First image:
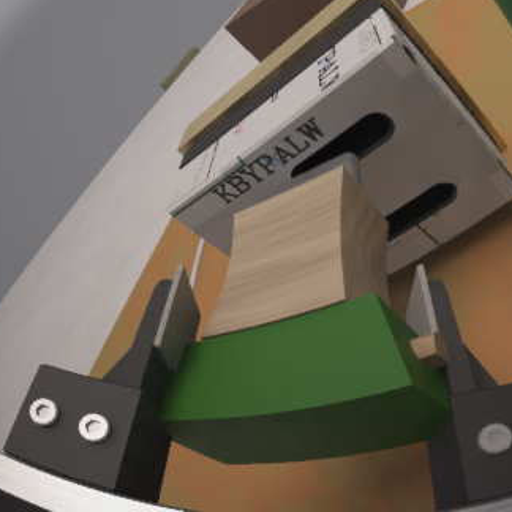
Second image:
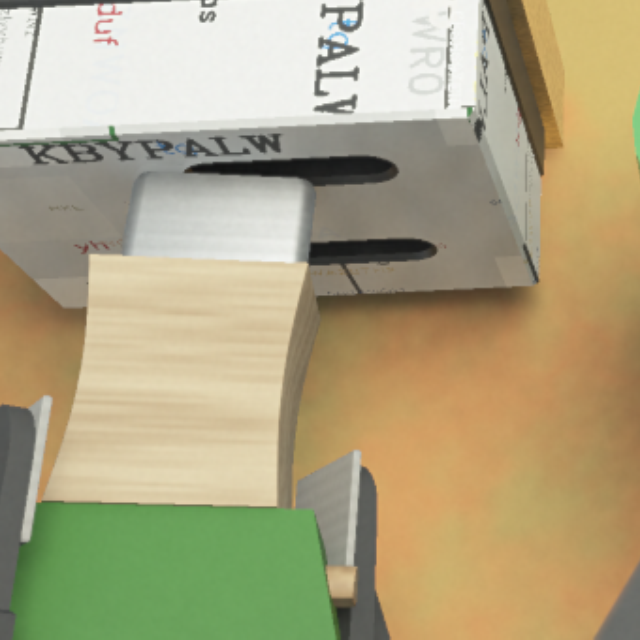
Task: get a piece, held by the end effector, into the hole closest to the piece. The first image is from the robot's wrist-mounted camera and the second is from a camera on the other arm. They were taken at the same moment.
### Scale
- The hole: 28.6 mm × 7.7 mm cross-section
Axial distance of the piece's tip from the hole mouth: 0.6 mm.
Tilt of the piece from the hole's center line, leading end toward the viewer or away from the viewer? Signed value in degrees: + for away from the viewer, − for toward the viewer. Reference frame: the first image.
1.2
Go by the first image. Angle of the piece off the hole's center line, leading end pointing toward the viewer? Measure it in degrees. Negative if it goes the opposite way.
-1.2
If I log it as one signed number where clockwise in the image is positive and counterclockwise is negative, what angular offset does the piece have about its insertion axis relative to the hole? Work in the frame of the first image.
8.7°
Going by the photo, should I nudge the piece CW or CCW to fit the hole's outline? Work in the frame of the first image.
Nudge it 8.7° CCW.
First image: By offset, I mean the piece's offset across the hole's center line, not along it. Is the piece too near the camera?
No
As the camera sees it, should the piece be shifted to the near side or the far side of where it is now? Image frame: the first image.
the near side
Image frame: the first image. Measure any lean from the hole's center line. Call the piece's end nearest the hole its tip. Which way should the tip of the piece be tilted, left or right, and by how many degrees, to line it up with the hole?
Left, 3.0 degrees
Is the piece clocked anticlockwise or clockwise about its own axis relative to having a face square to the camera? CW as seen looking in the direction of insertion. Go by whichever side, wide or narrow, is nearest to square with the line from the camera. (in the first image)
anticlockwise
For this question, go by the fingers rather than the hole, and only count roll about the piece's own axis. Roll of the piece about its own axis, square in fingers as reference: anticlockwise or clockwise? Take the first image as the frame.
anticlockwise
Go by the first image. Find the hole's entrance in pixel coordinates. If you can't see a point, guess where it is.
(341, 153)
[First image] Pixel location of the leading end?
(314, 176)
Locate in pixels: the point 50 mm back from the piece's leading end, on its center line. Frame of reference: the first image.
(301, 350)
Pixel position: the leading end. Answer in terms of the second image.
(226, 181)
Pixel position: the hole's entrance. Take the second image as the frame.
(291, 173)
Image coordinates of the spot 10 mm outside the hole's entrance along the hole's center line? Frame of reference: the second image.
(285, 238)
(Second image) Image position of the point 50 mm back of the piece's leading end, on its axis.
(172, 528)
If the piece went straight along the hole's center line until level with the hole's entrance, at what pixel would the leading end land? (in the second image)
(227, 177)
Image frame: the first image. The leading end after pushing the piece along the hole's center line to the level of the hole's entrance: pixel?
(314, 174)
